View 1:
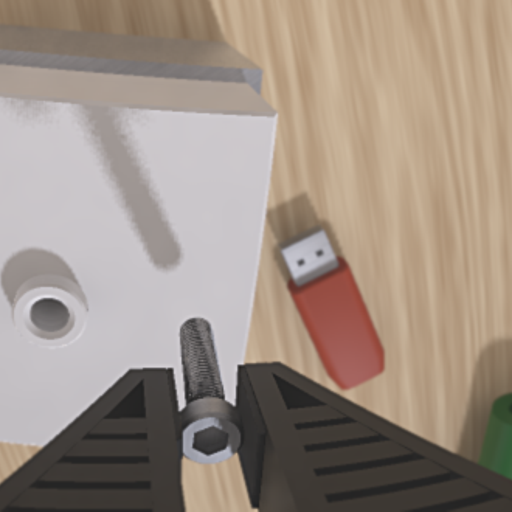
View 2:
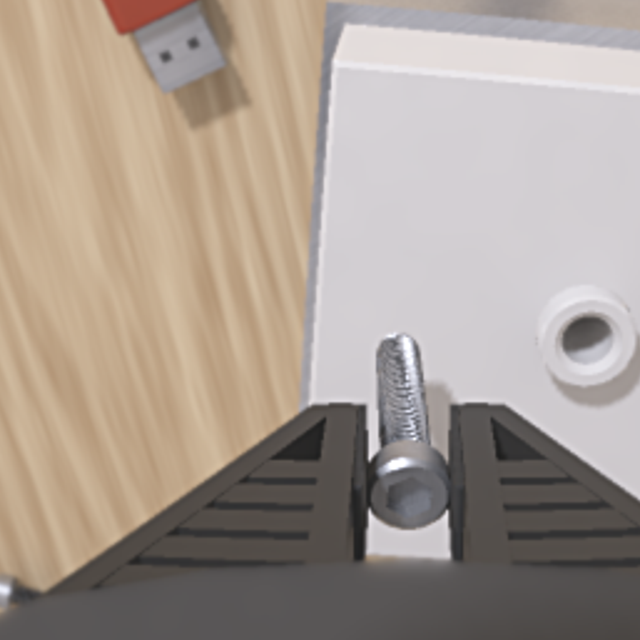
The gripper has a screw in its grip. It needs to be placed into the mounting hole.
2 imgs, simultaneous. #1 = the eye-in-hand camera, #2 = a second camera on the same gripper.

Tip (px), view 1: (195, 330)
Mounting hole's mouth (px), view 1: (48, 317)
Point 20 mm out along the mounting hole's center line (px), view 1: (35, 388)
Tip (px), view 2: (398, 352)
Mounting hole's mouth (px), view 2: (588, 343)
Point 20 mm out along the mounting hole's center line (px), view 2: (617, 425)
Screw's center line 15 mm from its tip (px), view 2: (403, 419)
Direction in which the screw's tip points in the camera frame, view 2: [-0.04, -0.30, 0.95]
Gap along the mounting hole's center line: 3.5 mm
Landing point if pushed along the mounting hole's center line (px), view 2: (398, 339)
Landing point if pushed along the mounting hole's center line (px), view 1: (193, 320)
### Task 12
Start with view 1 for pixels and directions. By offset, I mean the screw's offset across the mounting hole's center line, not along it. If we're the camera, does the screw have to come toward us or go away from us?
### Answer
toward us
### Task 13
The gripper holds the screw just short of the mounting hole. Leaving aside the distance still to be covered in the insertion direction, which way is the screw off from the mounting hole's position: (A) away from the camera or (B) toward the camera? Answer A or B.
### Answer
A
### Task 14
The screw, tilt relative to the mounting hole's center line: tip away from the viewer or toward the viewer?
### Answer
Away
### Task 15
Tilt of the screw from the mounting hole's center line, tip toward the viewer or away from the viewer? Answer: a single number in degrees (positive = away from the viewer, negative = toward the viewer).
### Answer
2
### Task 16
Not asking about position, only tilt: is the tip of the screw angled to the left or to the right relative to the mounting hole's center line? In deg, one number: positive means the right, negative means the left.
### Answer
2
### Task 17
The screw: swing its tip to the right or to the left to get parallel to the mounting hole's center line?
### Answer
Left
